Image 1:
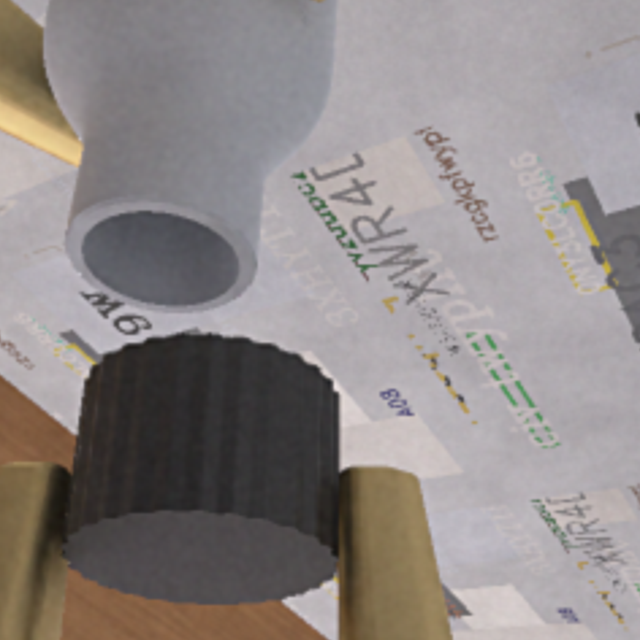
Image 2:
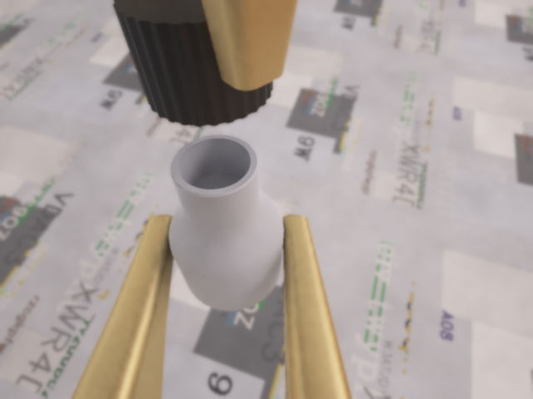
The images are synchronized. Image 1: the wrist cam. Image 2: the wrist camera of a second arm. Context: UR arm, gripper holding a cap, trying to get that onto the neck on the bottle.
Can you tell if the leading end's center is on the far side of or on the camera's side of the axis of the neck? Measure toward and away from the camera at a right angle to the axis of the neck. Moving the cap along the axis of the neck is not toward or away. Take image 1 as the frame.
far side
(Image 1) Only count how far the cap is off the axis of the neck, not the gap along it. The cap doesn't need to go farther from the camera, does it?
No, it doesn't.
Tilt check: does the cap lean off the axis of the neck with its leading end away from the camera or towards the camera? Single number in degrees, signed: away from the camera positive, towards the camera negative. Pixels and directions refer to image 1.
0
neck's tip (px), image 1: [161, 261]
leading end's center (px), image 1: [213, 401]
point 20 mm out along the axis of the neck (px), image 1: [131, 463]
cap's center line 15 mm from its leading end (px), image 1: [201, 562]
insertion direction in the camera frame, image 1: [0.05, -0.89, 0.46]
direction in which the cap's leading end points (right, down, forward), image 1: [0.02, -0.89, 0.46]
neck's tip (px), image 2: [214, 162]
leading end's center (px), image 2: [210, 88]
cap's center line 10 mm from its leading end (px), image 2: [200, 29]
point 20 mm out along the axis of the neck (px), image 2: [196, 62]
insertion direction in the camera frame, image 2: [0.00, 0.62, 0.78]
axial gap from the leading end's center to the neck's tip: 11.4 mm
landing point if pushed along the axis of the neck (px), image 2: [218, 138]
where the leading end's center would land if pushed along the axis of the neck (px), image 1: [224, 294]
